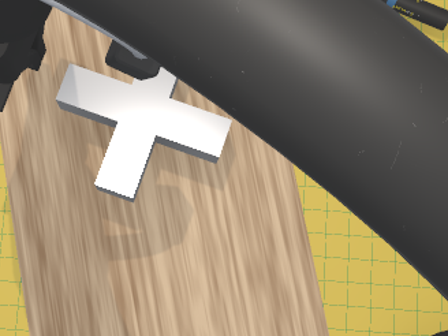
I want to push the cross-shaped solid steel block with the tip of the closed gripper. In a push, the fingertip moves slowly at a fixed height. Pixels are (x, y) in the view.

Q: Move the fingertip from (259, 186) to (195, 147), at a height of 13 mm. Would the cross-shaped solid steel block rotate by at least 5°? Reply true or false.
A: false
